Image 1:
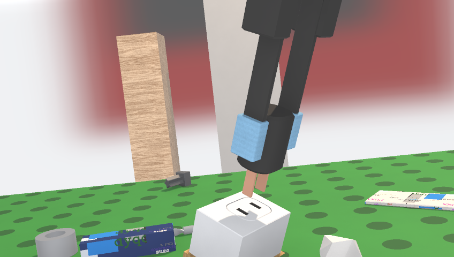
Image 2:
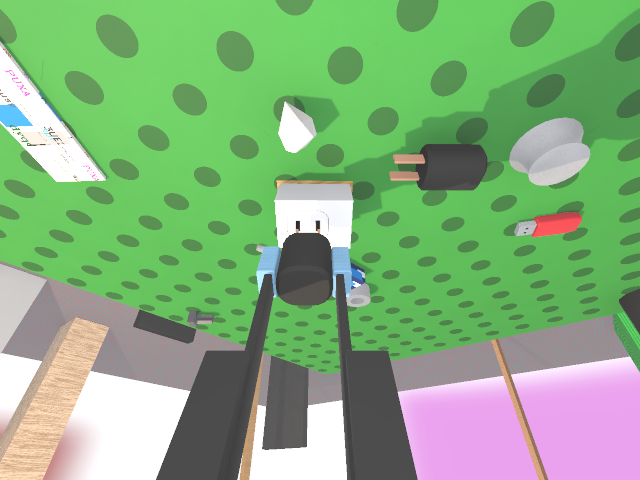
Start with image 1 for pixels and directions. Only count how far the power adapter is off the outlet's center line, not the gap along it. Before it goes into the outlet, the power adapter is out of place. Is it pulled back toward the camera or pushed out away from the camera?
Pulled back
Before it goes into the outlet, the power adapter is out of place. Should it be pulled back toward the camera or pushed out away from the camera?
Pushed out
